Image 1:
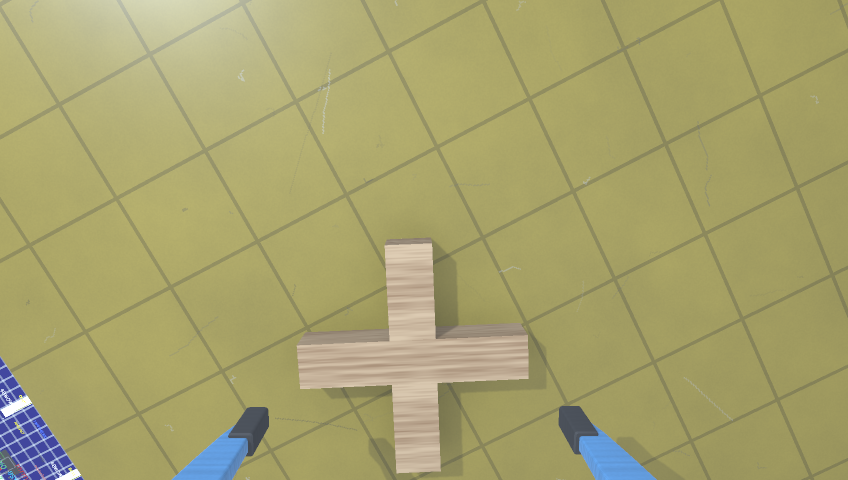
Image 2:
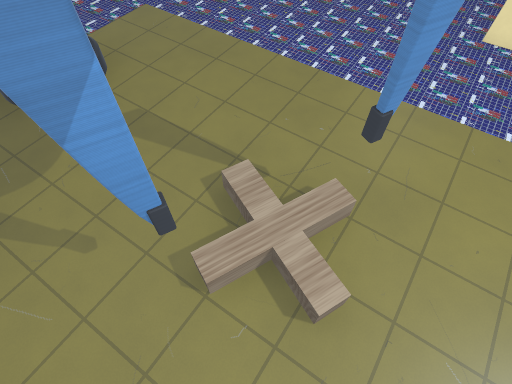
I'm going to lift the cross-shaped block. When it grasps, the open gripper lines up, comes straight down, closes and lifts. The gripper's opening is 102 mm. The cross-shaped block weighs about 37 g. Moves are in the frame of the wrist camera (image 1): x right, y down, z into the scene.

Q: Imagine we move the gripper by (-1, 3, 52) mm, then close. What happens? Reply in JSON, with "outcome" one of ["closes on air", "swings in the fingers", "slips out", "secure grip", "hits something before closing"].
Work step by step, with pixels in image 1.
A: Open fingertips: (300, 383) and (525, 382)
Their height above the table: 7 mm
Way in: clear.
The fingers overlap it by 10 mm from their tips.
Width at the pads: 59 mm
Once gripped, the pads press on it about 5° from head-on.
Weight: about 37 g
Center of mass: (413, 354), 21 mm horizontally from the middle of where it's gripped
The pads can hold that.
Answer: {"outcome": "secure grip"}
